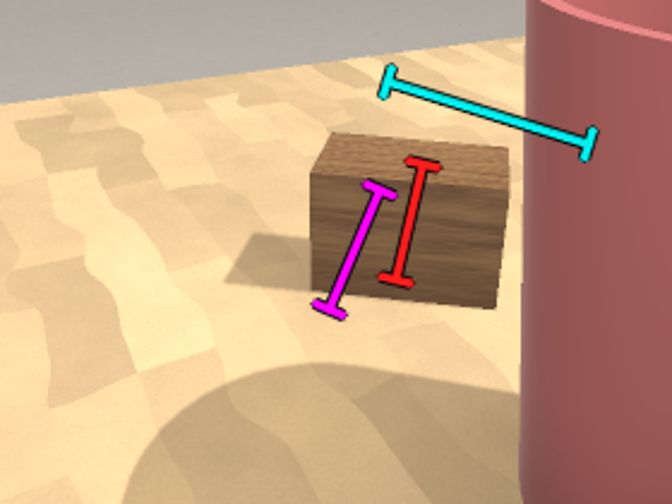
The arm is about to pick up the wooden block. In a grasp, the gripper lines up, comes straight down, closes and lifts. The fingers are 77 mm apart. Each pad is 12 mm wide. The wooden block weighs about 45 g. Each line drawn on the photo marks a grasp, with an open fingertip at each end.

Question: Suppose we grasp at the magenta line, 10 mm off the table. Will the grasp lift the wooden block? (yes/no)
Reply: yes
